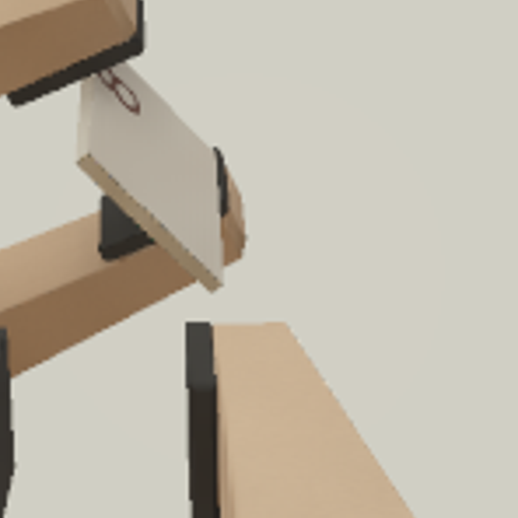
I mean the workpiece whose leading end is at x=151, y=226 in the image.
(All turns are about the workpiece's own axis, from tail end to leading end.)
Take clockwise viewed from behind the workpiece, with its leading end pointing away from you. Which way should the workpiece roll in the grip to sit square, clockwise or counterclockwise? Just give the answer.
counterclockwise

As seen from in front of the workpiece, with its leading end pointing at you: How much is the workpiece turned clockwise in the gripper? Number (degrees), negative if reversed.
-16

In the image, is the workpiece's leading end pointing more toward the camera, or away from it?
toward

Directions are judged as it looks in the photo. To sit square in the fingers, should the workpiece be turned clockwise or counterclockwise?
clockwise

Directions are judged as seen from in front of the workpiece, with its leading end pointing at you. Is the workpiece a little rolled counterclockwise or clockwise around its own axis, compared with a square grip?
counterclockwise
